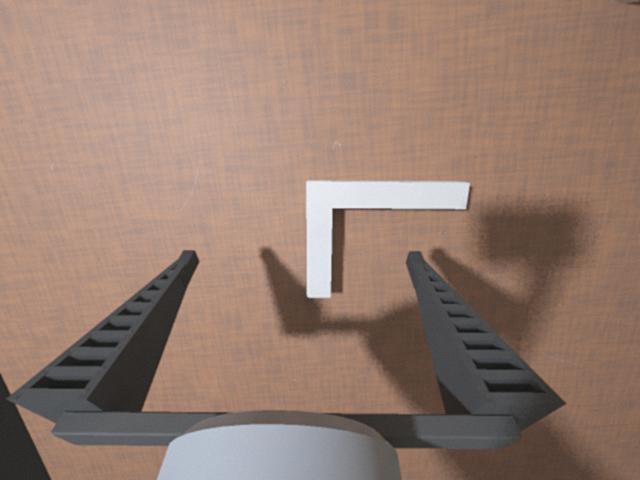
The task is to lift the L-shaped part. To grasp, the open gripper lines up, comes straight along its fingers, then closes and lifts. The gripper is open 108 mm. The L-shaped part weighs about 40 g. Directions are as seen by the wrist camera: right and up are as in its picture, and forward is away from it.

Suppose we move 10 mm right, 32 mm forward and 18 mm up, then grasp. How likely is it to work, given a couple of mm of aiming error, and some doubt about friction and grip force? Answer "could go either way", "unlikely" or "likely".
likely
